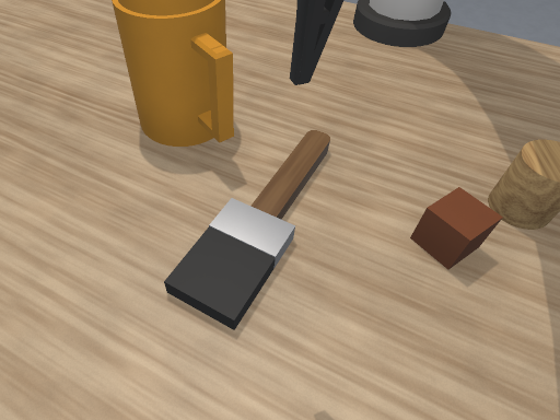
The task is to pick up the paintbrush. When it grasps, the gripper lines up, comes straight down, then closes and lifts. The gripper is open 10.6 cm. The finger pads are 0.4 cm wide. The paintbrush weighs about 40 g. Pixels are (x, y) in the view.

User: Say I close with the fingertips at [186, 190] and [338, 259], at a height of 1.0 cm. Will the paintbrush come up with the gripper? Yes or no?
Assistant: Yes
